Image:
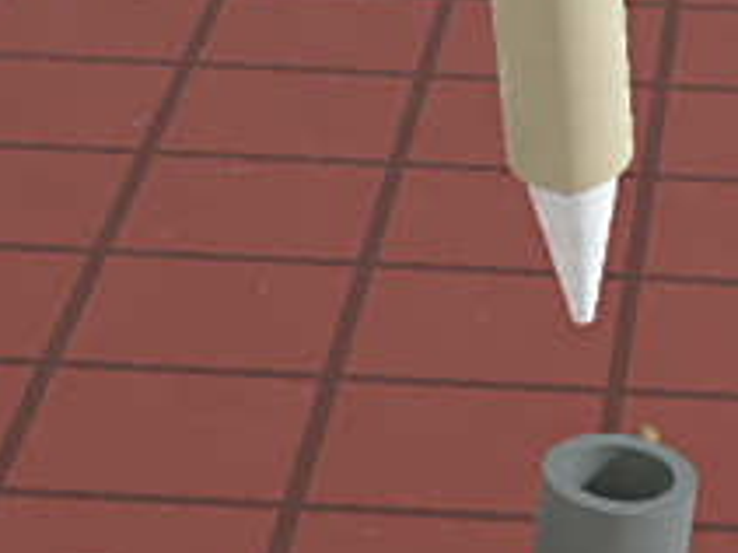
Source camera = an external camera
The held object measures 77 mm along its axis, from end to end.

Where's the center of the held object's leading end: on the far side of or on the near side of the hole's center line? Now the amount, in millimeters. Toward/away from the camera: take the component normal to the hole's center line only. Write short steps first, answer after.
Tip at [583, 316], hole at [620, 473]
Gap along the axis ≈ 17.4 mm
Pushed straight in, it lands at [567, 446]
Its miss has a component of 19.5 px to the far side
Scale that way ≈ 4.29 px/mm
Offset = 19.5 / 4.29 = 4.5 mm
So: Far side, 4.5 mm
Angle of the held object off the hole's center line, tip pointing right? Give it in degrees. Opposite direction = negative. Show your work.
Tip at [583, 316]
30 mm back along its center line: [566, 111]
If it were straight, that would be at [611, 77]
The difference has a component of 40.2 px left
At about 9.1 px/mm, that's 40.2 / 9.1 = 4.4 mm
Its rear end leans asin(4.4 / 30) = 8° that way, so its tip points right
So: 8
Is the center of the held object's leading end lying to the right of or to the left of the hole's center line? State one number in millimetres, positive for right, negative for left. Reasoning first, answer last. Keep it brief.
Tip at [583, 316], hole at [620, 473]
Gap along the axis ≈ 17.4 mm
Pushed straight in, it lands at [567, 446]
Its miss has a component of 55.6 px left
Scale that way ≈ 8.53 px/mm
Offset = 55.6 / 8.53 = 6.5 mm
So: -6.5
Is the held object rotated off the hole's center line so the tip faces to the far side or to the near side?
Far side
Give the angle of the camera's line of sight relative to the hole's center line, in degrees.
60°
